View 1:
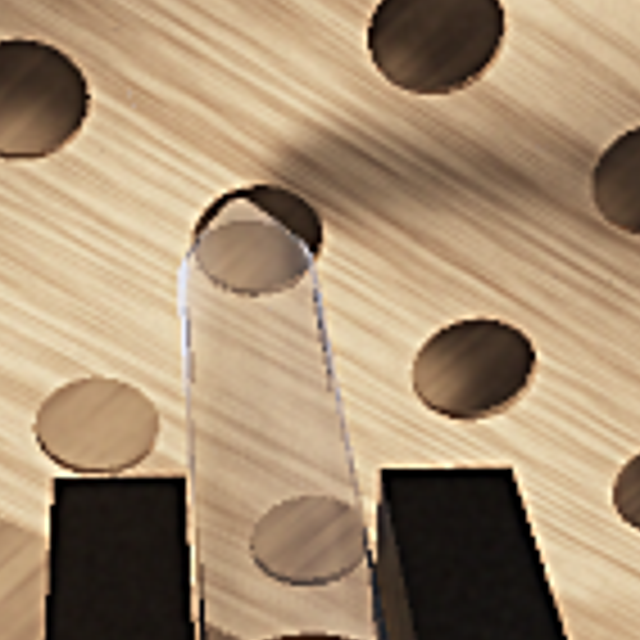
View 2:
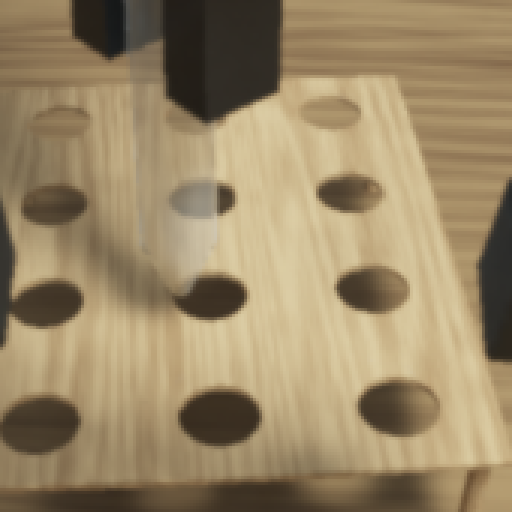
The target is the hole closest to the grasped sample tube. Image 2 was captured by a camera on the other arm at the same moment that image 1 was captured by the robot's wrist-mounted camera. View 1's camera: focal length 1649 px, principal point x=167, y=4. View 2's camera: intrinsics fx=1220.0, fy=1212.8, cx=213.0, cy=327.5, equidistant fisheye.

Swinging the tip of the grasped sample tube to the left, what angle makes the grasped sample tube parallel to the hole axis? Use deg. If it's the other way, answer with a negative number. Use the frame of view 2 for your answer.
0
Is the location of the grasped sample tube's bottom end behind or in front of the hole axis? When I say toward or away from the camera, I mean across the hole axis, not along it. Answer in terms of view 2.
In front
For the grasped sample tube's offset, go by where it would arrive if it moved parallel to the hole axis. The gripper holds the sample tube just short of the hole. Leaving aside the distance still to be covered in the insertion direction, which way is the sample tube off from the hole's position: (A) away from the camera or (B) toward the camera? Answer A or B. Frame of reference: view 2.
B
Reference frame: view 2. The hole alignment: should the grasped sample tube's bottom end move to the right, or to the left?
Right
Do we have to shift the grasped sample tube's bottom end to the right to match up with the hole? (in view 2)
Yes
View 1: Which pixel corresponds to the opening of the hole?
x=257, y=241
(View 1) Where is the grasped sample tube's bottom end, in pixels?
x=239, y=212
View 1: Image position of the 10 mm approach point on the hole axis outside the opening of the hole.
x=263, y=283
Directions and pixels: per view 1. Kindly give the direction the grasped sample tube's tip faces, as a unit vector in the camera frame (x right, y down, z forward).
[-0.03, -0.42, 0.91]
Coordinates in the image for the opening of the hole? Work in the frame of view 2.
x=210, y=295
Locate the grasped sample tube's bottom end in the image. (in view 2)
x=179, y=290
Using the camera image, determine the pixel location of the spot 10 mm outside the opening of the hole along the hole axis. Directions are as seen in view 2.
x=209, y=263
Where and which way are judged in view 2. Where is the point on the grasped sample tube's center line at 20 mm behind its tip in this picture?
x=177, y=221
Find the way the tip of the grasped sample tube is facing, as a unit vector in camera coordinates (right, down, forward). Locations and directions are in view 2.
[0.01, 0.73, 0.68]
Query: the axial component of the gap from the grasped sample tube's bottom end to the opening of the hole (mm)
11 mm
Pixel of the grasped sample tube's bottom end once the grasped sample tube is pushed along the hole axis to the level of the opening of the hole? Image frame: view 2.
x=181, y=324
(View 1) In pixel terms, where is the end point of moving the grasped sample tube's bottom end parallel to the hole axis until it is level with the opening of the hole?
x=233, y=171
